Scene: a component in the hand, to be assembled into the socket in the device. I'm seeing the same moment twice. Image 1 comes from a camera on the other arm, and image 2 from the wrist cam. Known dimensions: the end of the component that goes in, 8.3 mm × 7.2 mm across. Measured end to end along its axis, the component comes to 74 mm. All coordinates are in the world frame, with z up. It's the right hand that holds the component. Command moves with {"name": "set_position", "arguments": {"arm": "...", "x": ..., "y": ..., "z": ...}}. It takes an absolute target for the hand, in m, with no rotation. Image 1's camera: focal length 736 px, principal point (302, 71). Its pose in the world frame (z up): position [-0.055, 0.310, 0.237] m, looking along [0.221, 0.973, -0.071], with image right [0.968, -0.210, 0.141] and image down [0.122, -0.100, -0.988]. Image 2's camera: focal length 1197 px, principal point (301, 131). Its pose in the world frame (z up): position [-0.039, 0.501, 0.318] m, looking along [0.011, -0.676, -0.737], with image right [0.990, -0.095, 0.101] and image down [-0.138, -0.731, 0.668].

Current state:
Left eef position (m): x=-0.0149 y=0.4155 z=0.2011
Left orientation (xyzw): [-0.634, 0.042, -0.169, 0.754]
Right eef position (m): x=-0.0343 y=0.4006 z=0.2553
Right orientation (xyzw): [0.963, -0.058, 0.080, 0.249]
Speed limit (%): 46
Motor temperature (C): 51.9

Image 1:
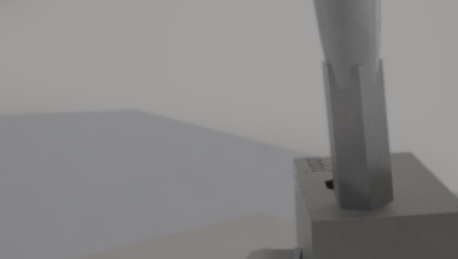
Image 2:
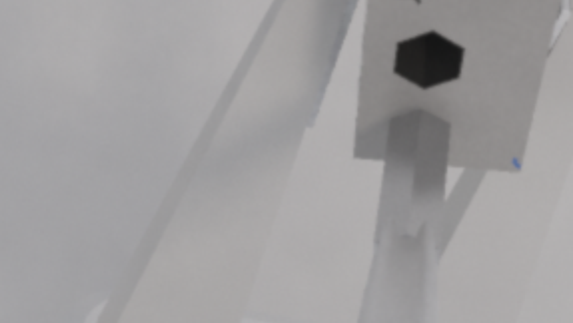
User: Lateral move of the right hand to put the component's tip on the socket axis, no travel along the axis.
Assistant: {"name": "set_position", "arguments": {"arm": "right", "x": -0.0331, "y": 0.4112, "z": 0.2555}}

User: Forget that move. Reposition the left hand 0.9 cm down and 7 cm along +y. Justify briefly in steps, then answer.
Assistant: Now at x=-0.0149 y=0.4155 z=0.2011
Move by x=0.0000 y=0.0700 z=-0.0090
x: -0.0149 + 0.0000 = -0.0149
y: 0.4155 + 0.0700 = 0.4855
z: 0.2011 - 0.0090 = 0.1921
Answer: {"name": "set_position", "arguments": {"arm": "left", "x": -0.0149, "y": 0.4855, "z": 0.1921}}
